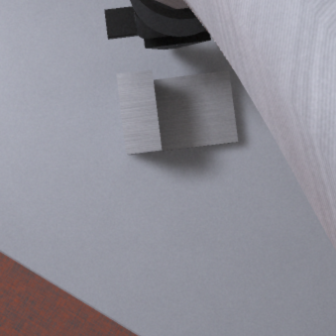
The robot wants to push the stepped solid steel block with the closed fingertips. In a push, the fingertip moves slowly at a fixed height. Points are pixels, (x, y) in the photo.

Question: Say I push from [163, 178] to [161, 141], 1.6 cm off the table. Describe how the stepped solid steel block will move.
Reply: It slides along with almost no turn.
